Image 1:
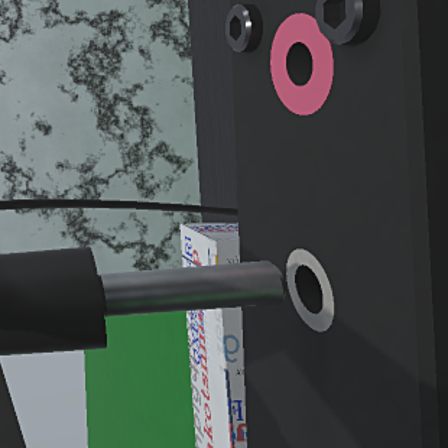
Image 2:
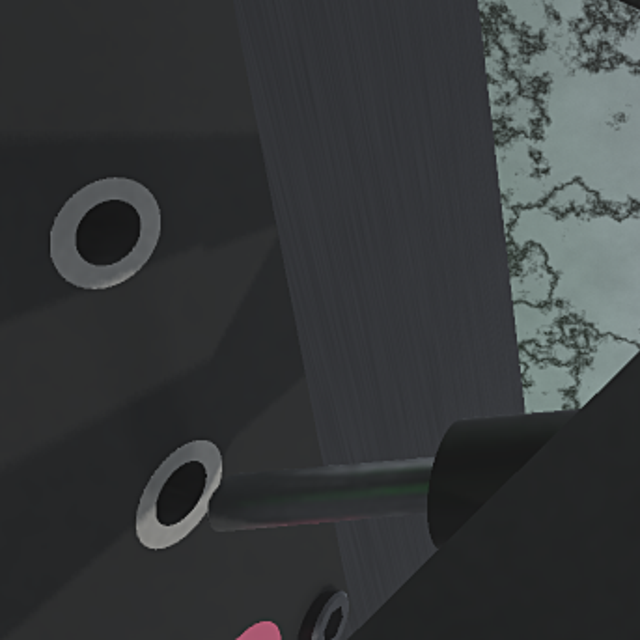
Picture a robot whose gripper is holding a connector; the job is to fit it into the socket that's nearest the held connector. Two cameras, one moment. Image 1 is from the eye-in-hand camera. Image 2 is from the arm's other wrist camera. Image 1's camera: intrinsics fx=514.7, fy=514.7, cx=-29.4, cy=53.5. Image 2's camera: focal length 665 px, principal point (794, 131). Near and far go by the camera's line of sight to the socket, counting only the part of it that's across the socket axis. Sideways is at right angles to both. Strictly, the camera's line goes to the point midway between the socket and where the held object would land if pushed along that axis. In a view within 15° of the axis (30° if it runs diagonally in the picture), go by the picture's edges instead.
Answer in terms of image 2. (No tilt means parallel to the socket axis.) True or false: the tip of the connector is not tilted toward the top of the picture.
True
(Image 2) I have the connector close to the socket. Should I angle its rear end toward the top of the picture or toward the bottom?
Bottom
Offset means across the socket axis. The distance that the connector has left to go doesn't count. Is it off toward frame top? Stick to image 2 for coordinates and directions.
No
